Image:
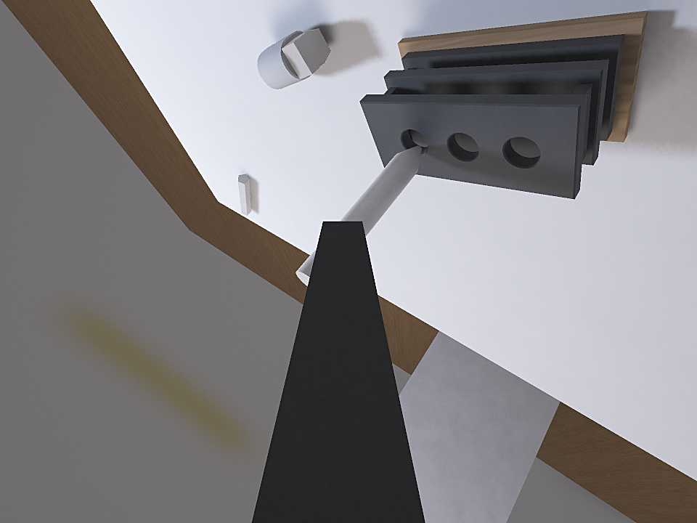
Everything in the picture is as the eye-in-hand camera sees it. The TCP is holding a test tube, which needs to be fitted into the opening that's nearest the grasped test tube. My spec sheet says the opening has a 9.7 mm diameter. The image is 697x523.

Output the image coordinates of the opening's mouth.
[414, 142]

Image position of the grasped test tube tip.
[418, 148]

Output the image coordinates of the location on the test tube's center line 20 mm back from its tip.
[385, 188]

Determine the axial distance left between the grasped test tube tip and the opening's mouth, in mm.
0.2

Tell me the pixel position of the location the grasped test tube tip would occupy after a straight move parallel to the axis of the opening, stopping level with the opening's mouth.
[419, 148]

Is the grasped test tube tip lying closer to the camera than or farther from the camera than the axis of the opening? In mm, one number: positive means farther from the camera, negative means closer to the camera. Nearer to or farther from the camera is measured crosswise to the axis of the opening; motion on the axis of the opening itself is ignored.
0.3

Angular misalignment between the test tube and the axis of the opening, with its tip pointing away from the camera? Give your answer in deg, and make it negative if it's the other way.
0
